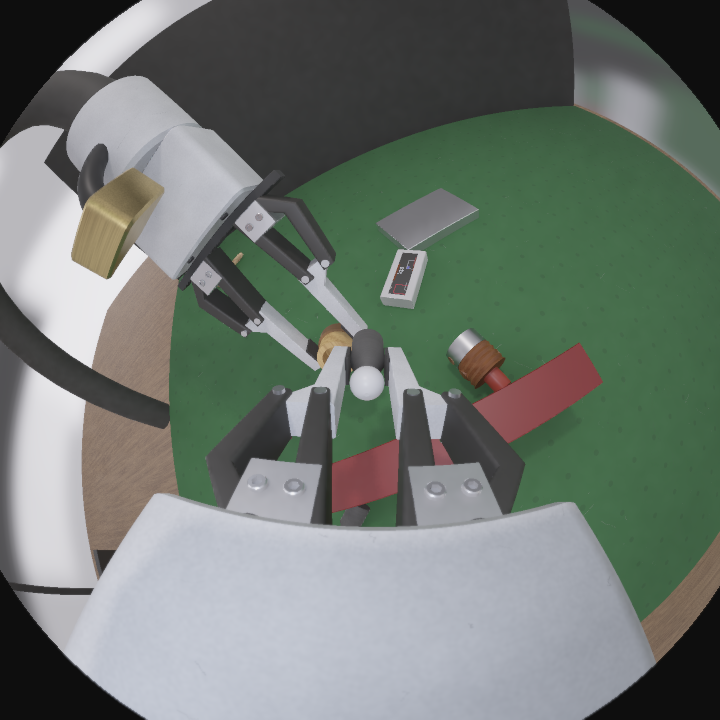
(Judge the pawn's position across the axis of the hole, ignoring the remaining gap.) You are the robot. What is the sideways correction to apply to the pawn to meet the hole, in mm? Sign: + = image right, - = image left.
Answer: -18.1 mm
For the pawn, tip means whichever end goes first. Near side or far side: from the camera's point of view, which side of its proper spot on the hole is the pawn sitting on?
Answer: Near side
